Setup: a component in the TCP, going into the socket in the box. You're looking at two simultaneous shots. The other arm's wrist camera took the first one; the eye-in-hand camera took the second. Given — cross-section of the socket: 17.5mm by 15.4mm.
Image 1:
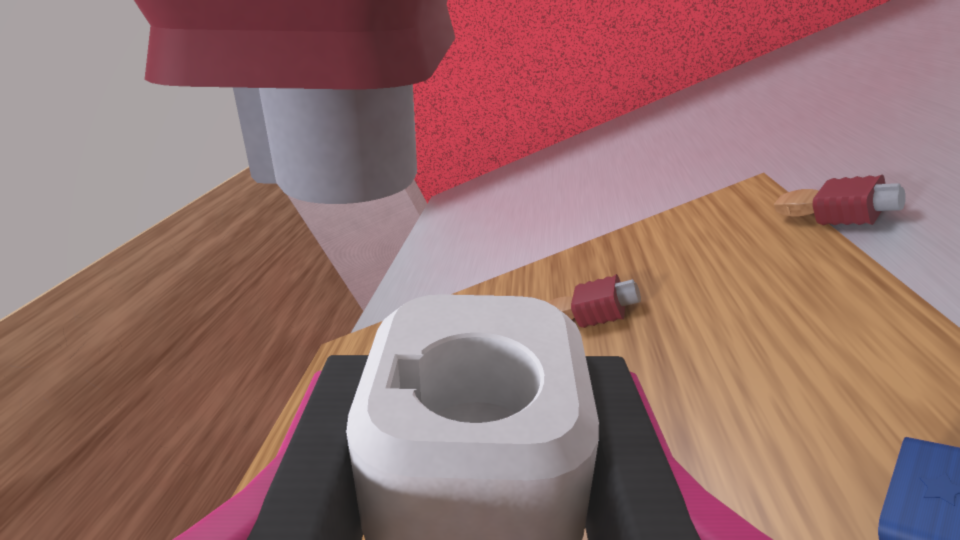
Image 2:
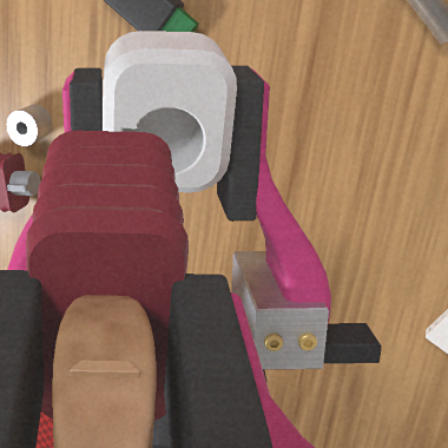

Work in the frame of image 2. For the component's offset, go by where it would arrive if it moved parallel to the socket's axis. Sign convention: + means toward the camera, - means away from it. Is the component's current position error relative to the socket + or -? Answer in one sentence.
The error is +.
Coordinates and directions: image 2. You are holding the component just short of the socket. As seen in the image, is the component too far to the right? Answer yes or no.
No
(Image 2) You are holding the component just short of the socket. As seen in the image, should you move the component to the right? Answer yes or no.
Yes
